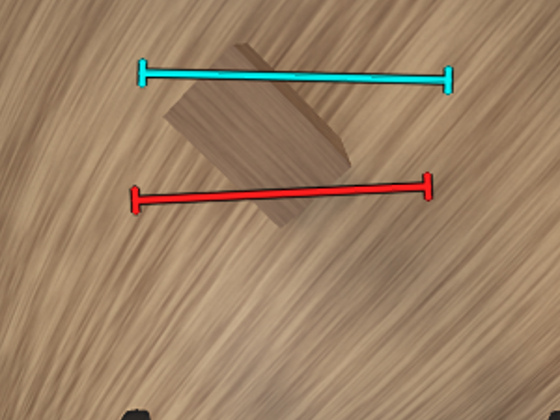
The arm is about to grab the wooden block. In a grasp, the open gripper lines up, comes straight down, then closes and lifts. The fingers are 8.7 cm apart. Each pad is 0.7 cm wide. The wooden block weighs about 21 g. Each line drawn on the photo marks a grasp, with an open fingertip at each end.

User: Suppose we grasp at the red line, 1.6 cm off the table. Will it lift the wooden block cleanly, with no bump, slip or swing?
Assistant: No.
